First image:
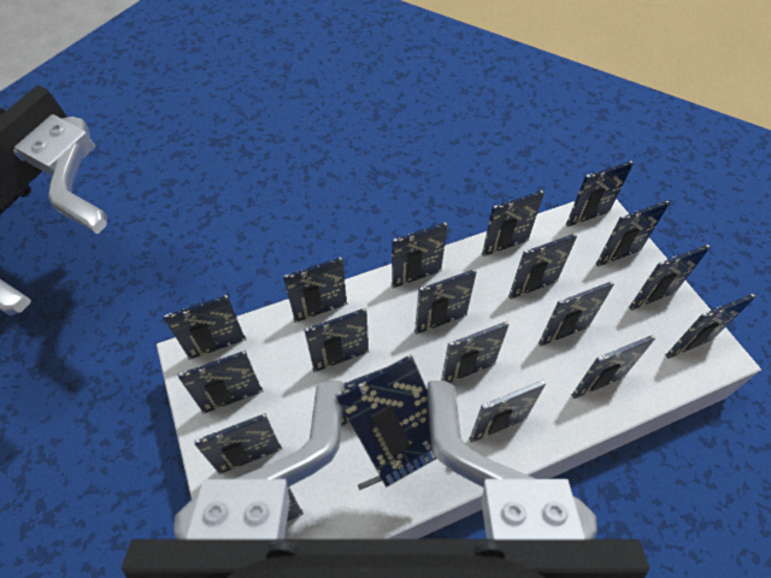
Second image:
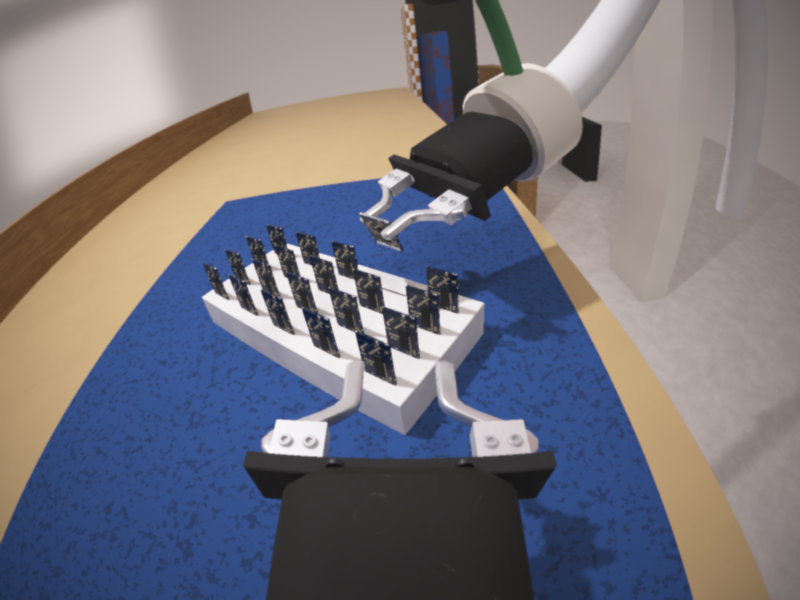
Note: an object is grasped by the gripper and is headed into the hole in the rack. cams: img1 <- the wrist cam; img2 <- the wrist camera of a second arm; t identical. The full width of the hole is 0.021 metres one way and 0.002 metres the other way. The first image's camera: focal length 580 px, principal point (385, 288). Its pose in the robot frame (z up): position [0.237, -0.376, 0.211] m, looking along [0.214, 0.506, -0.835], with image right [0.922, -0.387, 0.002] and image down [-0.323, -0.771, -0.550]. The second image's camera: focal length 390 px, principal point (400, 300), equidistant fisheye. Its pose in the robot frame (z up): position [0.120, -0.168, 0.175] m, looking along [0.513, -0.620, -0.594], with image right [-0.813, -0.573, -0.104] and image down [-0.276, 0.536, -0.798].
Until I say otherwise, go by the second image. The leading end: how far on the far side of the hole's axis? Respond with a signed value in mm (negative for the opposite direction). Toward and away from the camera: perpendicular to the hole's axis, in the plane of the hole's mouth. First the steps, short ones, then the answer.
The second image: leading end at (389, 246), hole at (392, 291)
The first image: leading end at (419, 467), hole at (389, 474)
Let g be the gap along the axis, d the offset away from the second image's camera, and s the offset to the right in the second image
s ≈ 2.0 mm
In the second image it looks 29.5 mm out along the axis: 0.82 g + 0.57 d = 29.5
In the first image it looks 8.0 mm across the axis (right is positive): 0.91 d - 0.43 s = 8.0
Solving: g = 29.2 mm, d = 9.7 mm
Final answer: +9.7

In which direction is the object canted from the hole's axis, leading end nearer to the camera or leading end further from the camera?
Further

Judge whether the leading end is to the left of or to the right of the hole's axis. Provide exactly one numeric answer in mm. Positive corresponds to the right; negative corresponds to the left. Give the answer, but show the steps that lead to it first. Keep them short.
Leading end at (389, 246), hole at (392, 291)
Gap along the axis ≈ 29.3 mm
Pushed straight in, it lands at (394, 283)
Its miss has a component of 3.0 px to the right
Scale that way ≈ 1.48 px/mm
Offset = 3.0 / 1.48 = 2.0 mm
Final answer: +2.0

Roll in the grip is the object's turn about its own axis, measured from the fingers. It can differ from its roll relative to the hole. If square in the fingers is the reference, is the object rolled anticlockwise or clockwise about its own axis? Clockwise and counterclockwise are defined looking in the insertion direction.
Anticlockwise

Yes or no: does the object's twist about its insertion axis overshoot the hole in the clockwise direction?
No

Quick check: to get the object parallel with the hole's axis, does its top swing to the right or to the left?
Right

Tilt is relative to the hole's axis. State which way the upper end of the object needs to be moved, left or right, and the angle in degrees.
Right, 11 degrees

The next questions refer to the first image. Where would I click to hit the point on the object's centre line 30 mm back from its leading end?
(379, 387)

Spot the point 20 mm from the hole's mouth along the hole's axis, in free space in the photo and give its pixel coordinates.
(389, 454)

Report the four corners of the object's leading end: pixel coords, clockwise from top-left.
(384, 484), (451, 446), (453, 450), (386, 488)

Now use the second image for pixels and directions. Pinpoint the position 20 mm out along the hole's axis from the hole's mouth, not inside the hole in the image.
(389, 266)

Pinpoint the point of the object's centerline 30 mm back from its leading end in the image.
(376, 221)

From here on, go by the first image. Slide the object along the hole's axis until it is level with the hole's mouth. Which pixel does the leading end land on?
(414, 494)

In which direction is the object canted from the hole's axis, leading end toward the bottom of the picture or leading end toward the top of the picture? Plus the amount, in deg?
Down, 23 degrees

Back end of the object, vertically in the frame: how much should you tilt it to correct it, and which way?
23°, down
